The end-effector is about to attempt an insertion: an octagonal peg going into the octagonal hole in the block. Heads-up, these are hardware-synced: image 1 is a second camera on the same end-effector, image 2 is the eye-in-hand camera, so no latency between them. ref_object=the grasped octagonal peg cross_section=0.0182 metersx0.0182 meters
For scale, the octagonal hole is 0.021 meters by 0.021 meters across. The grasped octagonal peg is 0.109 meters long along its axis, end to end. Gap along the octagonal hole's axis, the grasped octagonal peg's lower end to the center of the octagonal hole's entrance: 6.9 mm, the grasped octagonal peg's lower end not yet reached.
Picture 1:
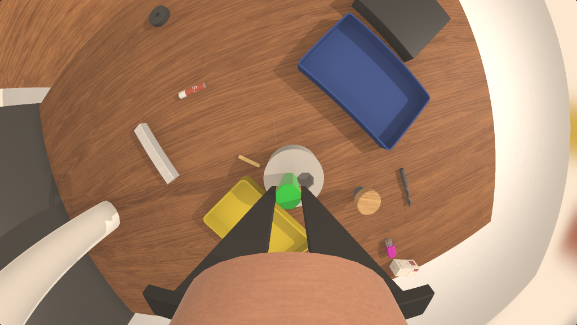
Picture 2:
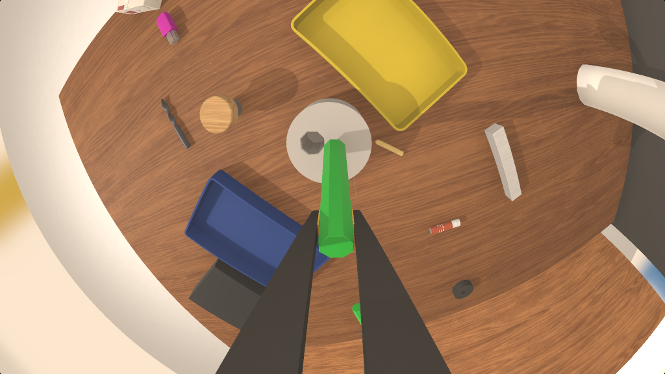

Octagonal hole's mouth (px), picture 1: [305, 180]
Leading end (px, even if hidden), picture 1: [289, 180]
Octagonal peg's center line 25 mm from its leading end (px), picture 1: [289, 182]
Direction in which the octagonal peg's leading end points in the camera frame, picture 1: [0.02, -0.03, 1.00]
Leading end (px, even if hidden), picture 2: [334, 148]
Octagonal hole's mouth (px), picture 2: [312, 143]
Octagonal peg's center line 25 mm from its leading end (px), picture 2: [335, 162]
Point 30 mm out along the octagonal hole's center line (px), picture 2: [309, 153]
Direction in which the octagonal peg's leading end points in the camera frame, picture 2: [0.00, -0.60, 0.80]
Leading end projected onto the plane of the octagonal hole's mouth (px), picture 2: [334, 146]
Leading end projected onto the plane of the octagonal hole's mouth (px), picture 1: [289, 178]
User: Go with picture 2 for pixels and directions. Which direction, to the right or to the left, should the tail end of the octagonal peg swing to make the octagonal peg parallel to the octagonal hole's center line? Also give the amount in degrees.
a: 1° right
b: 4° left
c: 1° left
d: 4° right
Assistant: b
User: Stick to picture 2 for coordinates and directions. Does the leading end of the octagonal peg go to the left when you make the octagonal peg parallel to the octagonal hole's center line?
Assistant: No
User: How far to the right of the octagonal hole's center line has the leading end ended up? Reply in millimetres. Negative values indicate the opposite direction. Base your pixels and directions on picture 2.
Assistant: 20.2
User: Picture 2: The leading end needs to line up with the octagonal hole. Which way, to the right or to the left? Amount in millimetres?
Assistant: 20.2 mm left
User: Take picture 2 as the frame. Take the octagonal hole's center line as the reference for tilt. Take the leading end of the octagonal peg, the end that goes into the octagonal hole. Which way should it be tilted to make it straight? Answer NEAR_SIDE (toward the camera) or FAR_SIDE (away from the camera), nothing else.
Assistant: FAR_SIDE
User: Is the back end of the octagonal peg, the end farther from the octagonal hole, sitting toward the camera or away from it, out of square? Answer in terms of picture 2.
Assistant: Away from it
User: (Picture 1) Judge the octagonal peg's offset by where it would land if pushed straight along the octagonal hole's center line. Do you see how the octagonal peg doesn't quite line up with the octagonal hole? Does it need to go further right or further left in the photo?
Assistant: It needs to go further right.
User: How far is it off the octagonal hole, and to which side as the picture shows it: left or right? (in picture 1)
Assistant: 19.3 mm to the left
